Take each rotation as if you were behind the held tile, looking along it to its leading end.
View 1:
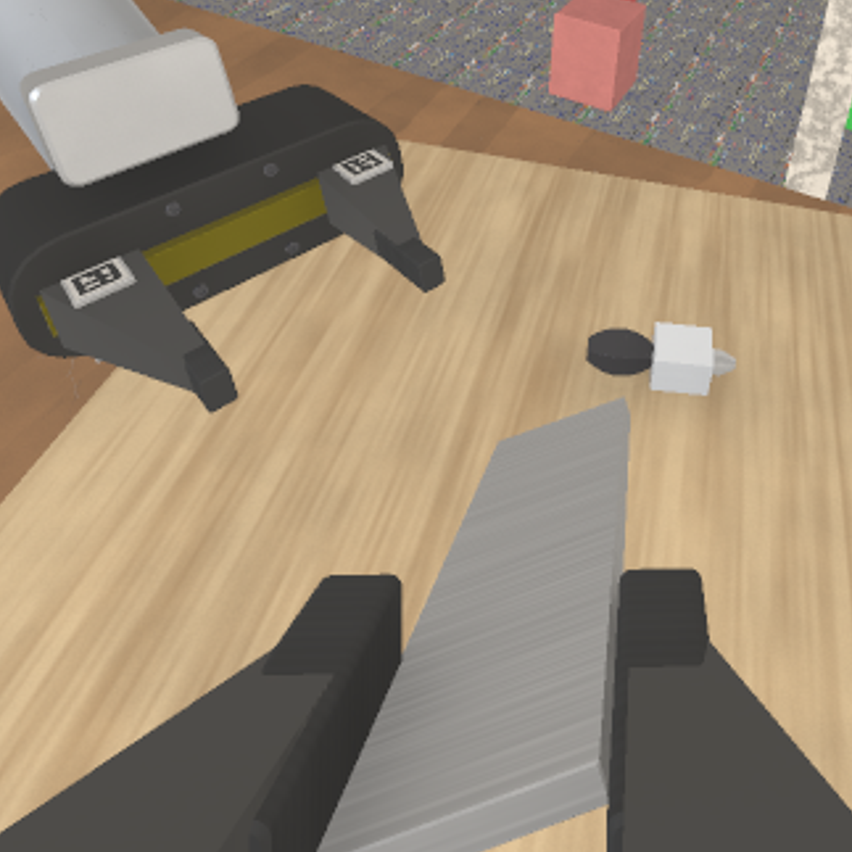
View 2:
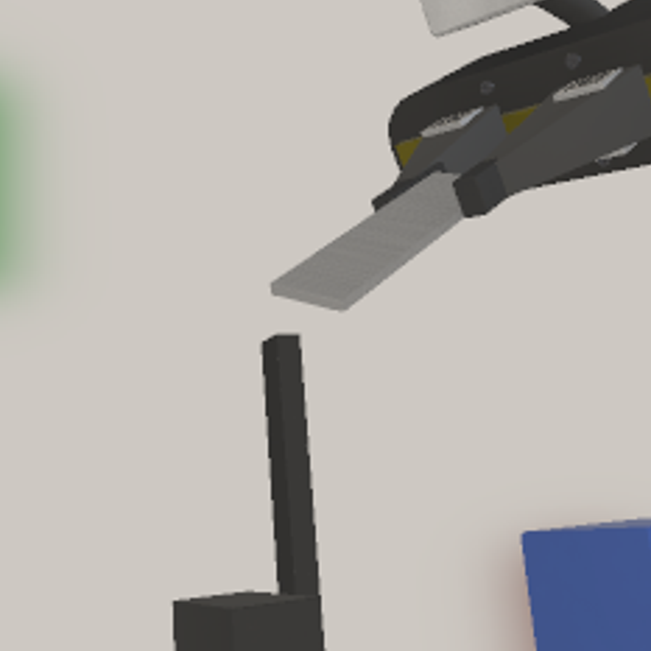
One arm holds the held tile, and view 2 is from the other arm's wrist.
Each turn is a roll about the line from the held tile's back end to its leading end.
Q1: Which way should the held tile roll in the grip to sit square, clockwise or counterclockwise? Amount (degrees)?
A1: 18° clockwise

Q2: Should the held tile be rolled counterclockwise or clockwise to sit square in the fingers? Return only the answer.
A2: clockwise

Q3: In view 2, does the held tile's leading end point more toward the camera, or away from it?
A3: toward
